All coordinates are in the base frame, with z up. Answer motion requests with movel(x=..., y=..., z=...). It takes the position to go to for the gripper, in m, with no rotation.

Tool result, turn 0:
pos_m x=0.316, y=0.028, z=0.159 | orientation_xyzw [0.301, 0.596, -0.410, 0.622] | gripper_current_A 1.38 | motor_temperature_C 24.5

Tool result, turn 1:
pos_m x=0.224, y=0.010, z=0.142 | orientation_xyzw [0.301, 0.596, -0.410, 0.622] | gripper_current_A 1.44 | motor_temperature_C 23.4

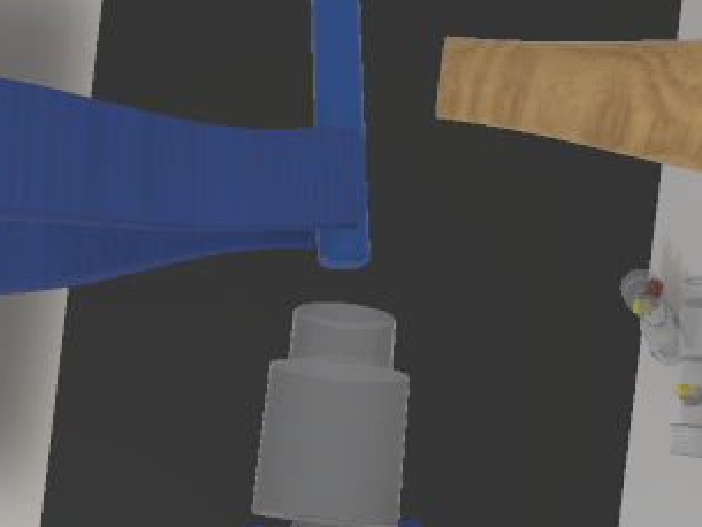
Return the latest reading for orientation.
[0.301, 0.596, -0.410, 0.622]
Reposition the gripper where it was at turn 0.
movel(x=0.316, y=0.028, z=0.159)
